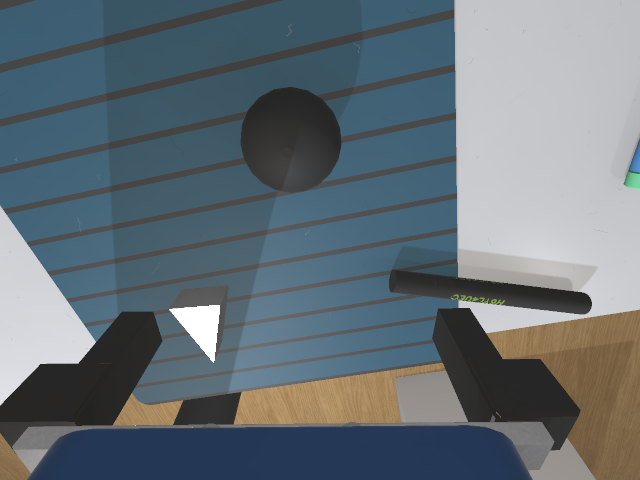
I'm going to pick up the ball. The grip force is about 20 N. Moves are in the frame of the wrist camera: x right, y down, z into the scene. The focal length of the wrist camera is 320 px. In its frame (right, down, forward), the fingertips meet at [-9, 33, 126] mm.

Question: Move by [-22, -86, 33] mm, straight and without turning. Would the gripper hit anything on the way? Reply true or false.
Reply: false

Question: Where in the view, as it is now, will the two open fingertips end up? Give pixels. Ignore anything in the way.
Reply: [147, 135] and [366, 132]

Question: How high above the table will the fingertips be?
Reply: 27 mm
